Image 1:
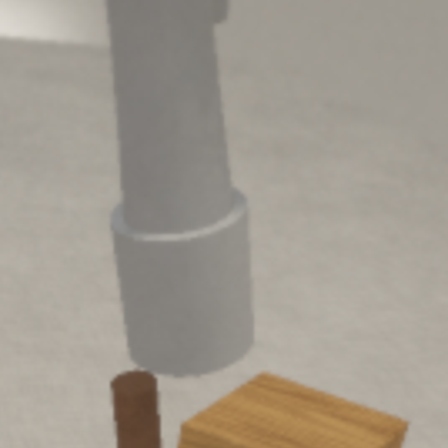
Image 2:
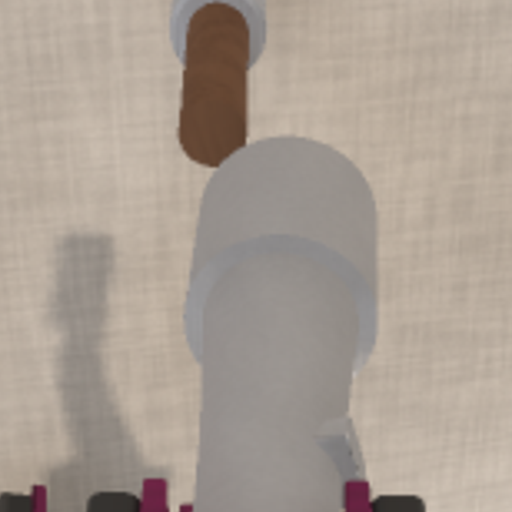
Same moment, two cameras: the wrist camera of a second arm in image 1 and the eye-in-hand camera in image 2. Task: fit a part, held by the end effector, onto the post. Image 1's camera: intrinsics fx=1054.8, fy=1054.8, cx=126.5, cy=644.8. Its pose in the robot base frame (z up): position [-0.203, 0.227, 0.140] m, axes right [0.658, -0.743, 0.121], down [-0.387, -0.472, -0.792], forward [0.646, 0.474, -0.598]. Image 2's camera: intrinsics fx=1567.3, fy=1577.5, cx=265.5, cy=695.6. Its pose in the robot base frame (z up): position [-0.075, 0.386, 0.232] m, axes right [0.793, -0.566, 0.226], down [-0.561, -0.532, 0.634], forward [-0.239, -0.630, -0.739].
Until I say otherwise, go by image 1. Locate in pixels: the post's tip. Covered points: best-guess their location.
[133, 382]
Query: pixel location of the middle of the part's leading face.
[191, 344]
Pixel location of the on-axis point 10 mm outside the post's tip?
[128, 320]
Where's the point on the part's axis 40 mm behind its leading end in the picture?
[161, 30]
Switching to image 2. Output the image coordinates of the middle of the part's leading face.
[288, 220]
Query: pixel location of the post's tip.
[212, 134]
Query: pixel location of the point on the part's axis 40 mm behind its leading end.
[270, 460]
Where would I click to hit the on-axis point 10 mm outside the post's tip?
[210, 181]
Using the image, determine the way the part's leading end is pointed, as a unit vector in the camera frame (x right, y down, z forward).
[0.05, -0.71, 0.71]
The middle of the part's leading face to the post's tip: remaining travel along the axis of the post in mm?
7 mm
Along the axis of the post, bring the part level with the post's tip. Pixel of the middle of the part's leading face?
[287, 185]
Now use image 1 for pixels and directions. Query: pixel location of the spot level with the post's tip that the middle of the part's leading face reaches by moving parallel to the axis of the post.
[193, 390]
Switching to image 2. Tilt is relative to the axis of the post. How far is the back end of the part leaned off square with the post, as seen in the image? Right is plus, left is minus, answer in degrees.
-2.6°
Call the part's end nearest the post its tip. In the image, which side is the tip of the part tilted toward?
Right
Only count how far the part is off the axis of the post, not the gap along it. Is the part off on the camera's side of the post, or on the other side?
the other side
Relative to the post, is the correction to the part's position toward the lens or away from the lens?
Toward the lens
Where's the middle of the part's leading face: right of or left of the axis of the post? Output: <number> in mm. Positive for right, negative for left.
8
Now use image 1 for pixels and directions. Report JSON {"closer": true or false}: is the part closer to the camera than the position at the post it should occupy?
{"closer": true}
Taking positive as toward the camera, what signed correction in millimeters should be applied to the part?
-4 mm
